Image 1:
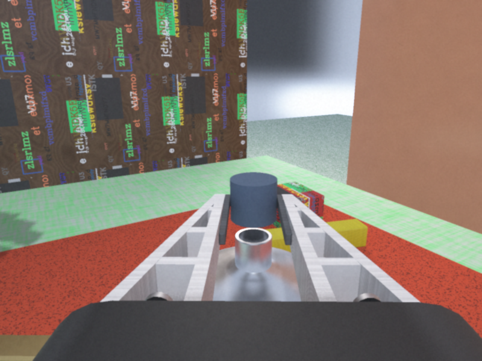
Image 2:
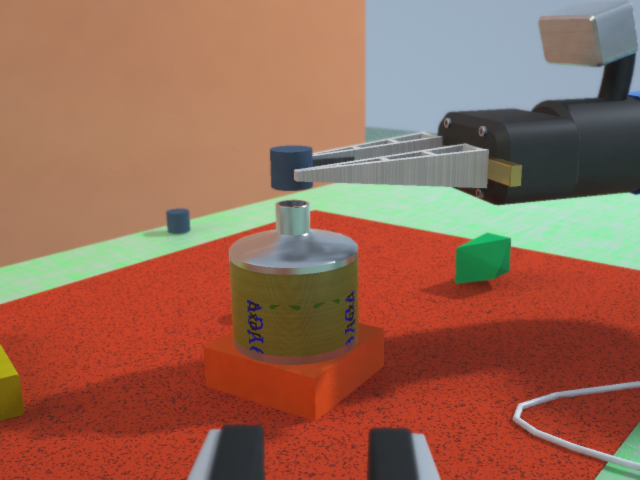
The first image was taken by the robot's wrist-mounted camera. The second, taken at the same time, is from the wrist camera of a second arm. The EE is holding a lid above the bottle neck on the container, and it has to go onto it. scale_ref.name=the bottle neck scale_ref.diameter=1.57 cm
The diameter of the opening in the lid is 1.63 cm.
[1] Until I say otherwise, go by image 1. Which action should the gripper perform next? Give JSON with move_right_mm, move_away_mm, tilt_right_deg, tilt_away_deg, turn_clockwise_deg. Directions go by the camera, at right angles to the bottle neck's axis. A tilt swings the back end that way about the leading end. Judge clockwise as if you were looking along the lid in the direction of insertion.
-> {"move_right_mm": 0.1, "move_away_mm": 0.0, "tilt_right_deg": 0, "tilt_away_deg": 0, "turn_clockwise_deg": 0}

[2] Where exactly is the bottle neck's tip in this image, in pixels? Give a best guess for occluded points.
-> (253, 235)

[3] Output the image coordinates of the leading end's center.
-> (253, 218)

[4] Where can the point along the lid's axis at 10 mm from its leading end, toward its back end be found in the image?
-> (253, 195)

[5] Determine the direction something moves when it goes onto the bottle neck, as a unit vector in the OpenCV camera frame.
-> [0.00, 0.96, 0.30]

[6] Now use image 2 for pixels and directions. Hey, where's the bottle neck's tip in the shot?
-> (292, 203)

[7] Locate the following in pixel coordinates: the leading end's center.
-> (292, 186)

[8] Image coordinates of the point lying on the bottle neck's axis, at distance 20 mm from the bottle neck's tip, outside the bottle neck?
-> (291, 159)

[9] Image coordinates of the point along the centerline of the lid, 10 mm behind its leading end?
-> (291, 164)

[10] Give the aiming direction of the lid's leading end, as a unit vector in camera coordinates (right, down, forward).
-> [0.01, 0.96, 0.28]

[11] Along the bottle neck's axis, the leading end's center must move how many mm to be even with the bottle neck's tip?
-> 8 mm

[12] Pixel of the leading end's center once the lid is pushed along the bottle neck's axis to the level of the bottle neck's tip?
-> (292, 203)

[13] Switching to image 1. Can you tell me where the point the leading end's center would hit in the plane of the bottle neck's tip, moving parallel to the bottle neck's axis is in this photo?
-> (253, 235)
